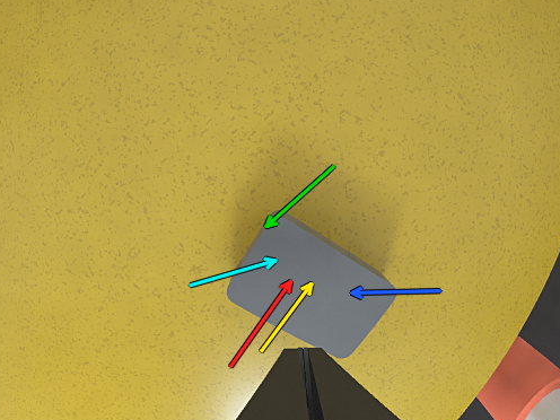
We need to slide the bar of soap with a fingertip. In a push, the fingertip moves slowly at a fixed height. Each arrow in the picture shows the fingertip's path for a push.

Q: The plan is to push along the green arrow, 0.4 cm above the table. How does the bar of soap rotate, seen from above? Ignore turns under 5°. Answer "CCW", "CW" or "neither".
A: CCW
